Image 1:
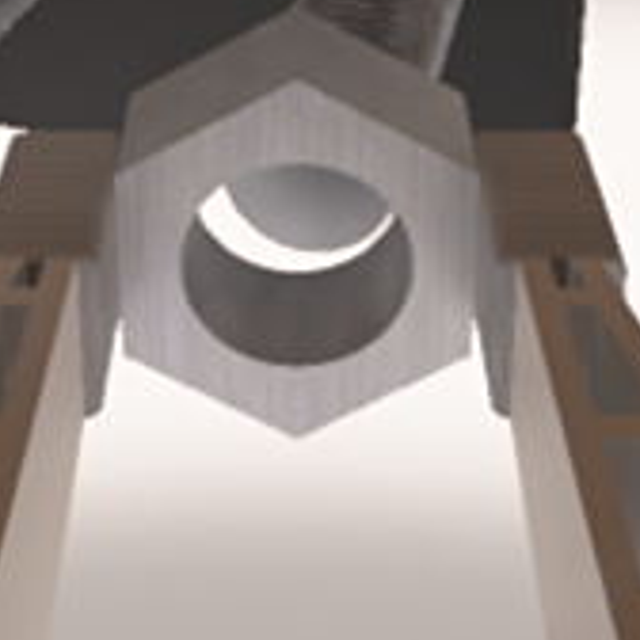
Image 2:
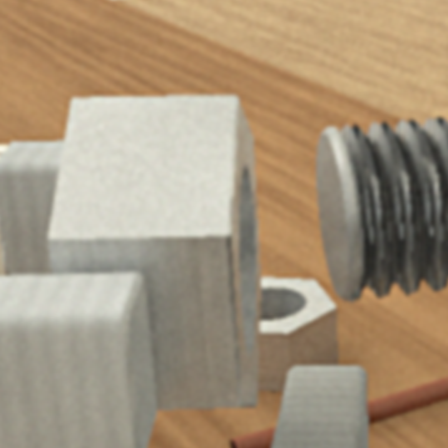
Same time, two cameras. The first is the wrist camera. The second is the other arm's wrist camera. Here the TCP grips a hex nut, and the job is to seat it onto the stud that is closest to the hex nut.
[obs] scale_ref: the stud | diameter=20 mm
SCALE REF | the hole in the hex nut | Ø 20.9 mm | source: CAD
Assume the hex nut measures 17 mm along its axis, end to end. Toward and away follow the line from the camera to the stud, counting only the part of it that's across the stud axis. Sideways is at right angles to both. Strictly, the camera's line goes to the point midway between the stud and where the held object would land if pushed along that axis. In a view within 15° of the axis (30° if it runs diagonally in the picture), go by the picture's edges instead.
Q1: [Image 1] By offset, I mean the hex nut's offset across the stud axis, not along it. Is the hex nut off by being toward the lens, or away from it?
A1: Toward the lens, 4.4 mm.
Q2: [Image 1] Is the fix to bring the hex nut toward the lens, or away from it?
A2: Away from the lens, 4.4 mm.
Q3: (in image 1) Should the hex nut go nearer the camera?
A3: No
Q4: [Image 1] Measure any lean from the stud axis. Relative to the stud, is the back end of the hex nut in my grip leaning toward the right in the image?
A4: Yes
